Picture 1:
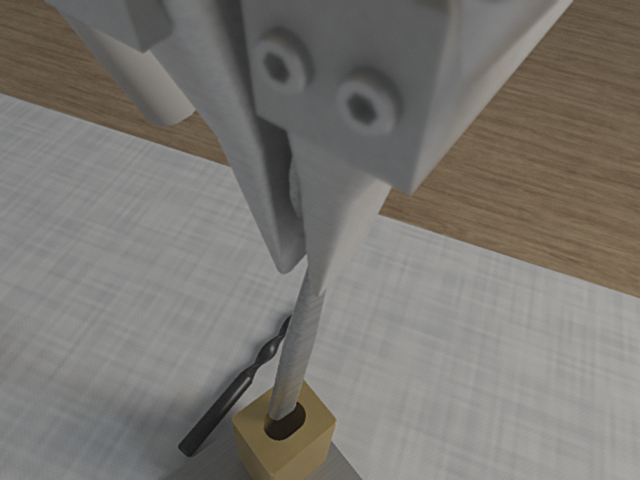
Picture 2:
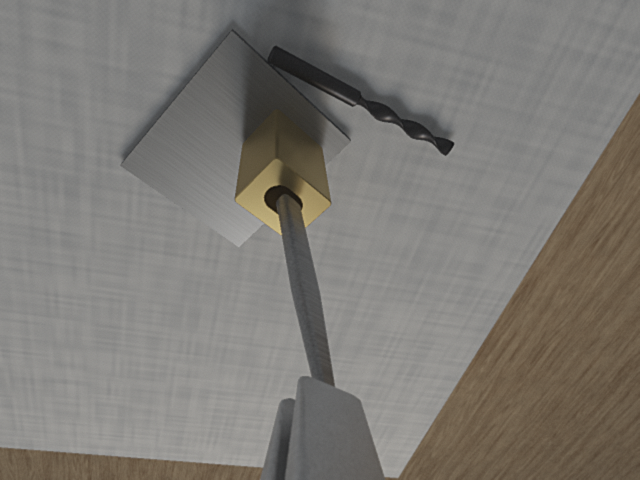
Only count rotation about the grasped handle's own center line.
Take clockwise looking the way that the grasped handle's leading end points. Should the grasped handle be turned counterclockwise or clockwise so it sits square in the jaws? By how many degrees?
counterclockwise, 14°

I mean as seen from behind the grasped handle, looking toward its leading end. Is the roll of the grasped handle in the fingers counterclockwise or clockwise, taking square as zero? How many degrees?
clockwise, 14°

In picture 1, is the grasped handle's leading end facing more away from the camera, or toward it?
away

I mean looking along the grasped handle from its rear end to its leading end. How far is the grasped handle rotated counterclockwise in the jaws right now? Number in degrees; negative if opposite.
-14

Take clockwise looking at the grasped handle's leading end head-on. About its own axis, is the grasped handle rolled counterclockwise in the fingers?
yes
